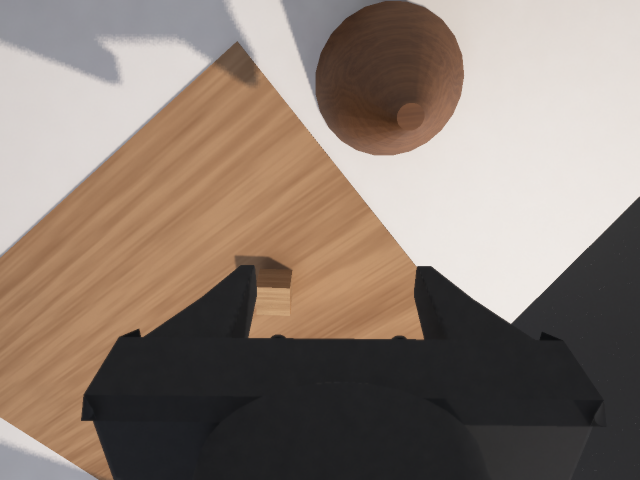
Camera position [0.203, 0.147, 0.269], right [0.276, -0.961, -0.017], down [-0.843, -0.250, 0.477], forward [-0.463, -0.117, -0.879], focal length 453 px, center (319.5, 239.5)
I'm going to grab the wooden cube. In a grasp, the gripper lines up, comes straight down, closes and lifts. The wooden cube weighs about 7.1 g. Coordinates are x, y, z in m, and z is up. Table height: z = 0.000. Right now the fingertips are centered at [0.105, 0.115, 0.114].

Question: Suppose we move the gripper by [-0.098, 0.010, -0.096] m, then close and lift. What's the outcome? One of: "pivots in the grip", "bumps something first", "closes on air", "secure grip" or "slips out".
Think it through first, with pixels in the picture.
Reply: Open fingertips: [232, 312] and [326, 313]
Their height above the table: 0.018 m
Way in: clear.
The fingers overlap it by 0.005 m from their tips.
Width at the pads: 0.022 m
Once gripped, the pads press on it head-on.
Weight: about 7.1 g
Center of mass: [274, 292], 0.010 m horizontally from the middle of where it's gripped
The pads can hold that.
Answer: secure grip

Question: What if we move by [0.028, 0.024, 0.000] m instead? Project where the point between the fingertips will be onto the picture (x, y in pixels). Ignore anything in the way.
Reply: [294, 205]

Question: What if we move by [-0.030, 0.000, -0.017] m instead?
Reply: [316, 311]

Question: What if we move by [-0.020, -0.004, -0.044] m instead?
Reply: [330, 264]

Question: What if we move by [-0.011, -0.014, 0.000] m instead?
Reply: [358, 308]

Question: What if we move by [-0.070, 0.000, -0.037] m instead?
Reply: [296, 344]

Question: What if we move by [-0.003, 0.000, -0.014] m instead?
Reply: [332, 268]

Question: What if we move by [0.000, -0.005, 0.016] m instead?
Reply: [348, 306]
